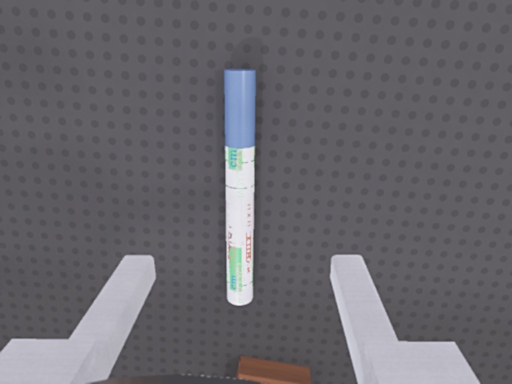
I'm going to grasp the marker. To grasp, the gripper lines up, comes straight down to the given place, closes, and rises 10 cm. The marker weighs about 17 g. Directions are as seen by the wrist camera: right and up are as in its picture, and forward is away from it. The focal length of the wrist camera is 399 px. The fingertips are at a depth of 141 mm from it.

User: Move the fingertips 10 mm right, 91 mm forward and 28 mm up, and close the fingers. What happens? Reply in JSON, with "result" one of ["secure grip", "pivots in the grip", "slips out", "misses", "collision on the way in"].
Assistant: {"result": "secure grip"}

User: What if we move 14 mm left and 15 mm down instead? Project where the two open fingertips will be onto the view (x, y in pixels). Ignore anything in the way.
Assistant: [116, 309] and [290, 310]

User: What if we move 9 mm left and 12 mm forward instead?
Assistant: [139, 260] and [300, 260]

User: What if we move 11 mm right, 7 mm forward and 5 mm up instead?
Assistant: [189, 250] and [356, 250]

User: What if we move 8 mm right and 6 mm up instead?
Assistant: [177, 249] and [353, 249]

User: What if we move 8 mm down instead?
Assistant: [155, 288] and [329, 288]

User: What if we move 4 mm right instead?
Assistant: [166, 266] and [341, 266]
